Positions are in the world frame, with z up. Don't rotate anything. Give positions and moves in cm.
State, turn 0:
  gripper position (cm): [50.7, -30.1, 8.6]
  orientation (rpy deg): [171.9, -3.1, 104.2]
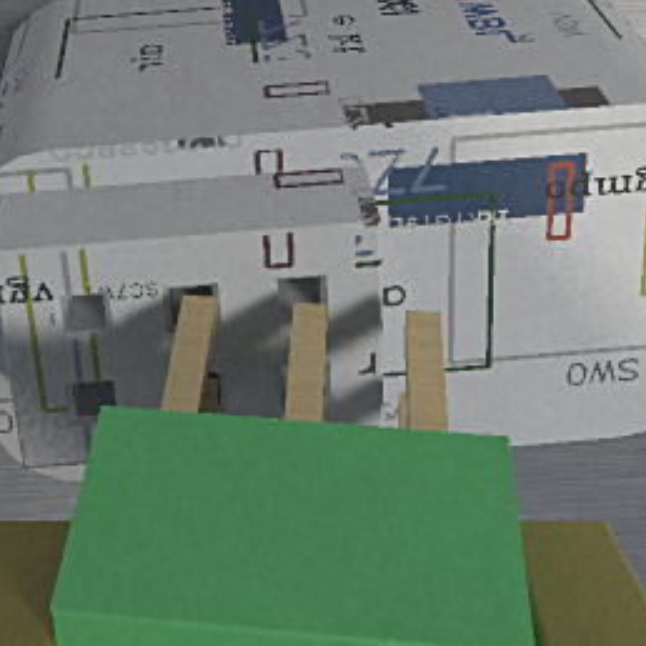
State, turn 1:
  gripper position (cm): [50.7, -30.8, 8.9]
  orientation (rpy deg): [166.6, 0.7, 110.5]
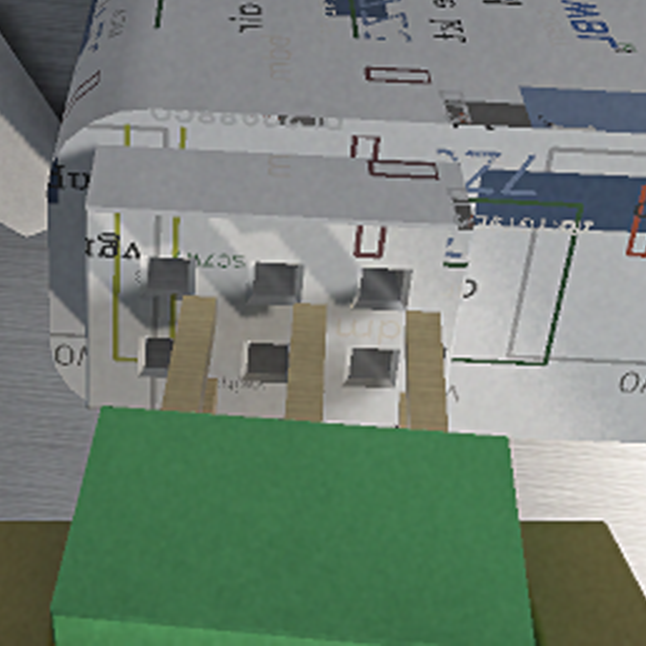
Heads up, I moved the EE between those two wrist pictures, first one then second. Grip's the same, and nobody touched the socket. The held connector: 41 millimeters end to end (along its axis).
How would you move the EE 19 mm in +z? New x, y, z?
[50.7, -30.8, 10.8]
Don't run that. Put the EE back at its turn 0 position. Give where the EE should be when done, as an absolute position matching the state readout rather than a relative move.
[50.7, -30.1, 8.6]
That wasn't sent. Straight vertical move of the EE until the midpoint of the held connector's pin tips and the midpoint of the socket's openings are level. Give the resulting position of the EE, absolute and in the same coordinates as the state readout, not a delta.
[50.7, -30.8, 8.4]
